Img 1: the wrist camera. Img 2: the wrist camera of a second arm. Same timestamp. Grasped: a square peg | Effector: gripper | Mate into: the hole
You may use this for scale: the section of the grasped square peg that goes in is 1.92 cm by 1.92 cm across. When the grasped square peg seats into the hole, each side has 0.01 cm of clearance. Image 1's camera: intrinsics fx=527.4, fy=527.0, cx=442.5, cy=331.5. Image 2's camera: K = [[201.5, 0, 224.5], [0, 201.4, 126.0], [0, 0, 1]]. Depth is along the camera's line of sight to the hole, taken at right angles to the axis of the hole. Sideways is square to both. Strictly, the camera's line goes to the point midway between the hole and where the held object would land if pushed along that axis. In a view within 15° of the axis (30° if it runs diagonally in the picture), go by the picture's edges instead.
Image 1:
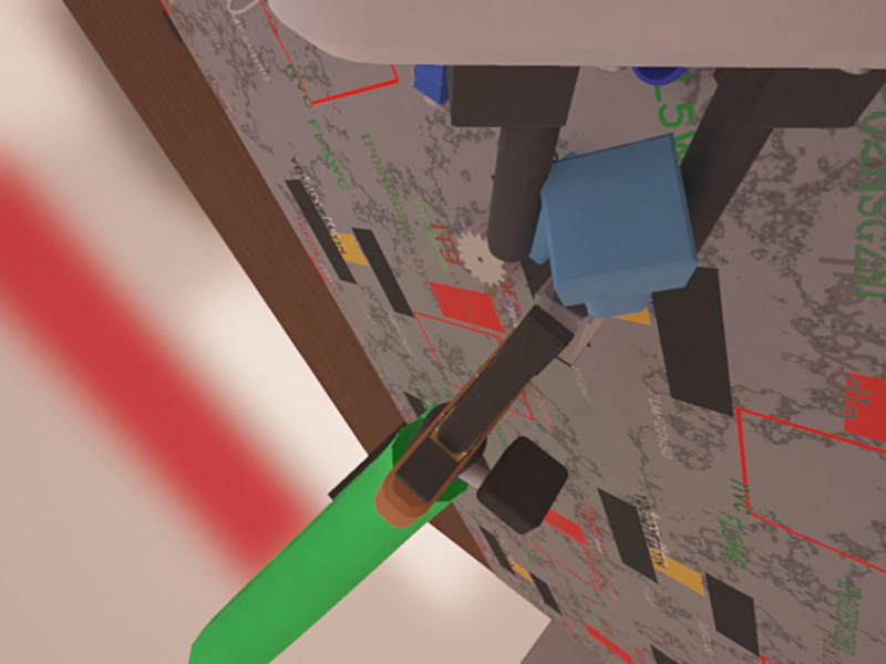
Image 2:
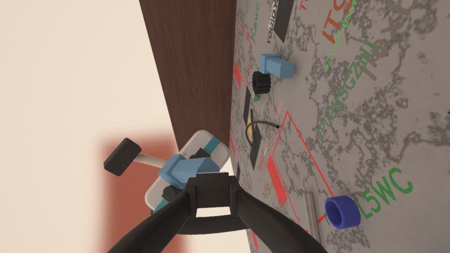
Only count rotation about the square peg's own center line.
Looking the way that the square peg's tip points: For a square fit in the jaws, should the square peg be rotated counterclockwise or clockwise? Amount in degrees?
clockwise, 5°
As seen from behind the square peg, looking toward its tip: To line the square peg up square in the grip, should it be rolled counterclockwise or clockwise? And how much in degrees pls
clockwise, 5°
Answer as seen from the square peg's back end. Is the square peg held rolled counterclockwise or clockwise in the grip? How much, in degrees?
counterclockwise, 5°
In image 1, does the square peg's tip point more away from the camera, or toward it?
away
